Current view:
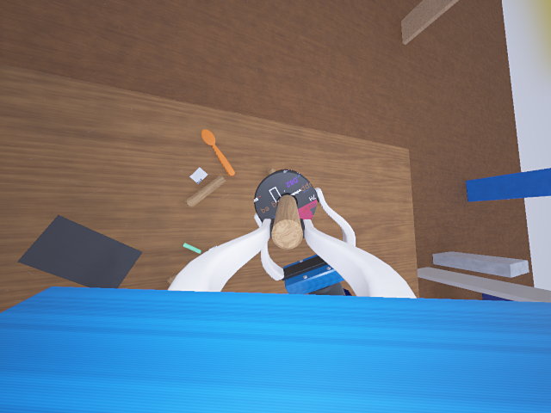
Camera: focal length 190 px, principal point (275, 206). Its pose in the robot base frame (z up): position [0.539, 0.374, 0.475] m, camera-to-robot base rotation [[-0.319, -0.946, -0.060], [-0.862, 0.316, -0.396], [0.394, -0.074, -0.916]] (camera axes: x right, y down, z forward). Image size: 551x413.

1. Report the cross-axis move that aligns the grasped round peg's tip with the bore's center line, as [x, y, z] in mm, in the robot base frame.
[0.0, 0.0, 0.0]
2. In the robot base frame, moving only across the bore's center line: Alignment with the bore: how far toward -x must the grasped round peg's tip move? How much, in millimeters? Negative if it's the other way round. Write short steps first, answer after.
Move to the right ≈ 0.0 mm, along [-0.33, -0.83, 0.45]
Move toward the bottom of the picture ≈ 0.0 mm, along [-0.94, 0.22, -0.27]
x: 0.0 × -0.33 + 0.0 × -0.94 = 0.0 mm
=> 0.0
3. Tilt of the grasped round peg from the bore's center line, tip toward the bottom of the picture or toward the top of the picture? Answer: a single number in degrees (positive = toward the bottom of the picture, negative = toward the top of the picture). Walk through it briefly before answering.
Tip at (287, 203)
50 mm back along its center line: (287, 214)
If it were straight, that would be at (287, 214)
The difference has a component of 0.0 px toward the bottom of the picture
At about 1.09 px/mm, that's 0.0 / 1.09 = 0.0 mm
Its back end leans asin(0.0 / 50) = 0° that way
=> 0
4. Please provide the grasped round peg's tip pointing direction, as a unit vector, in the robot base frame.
[0.13, -0.51, -0.85]
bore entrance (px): (287, 203)
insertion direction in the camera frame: [0.06, -0.22, 0.97]
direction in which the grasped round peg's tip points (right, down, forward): [0.06, -0.22, 0.97]
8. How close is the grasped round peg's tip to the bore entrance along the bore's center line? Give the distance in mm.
Can't tell exactly from nearly end-on: about 0 to 16 mm. A look from the side would help.
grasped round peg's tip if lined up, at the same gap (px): (287, 203)
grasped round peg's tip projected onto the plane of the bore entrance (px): (287, 203)
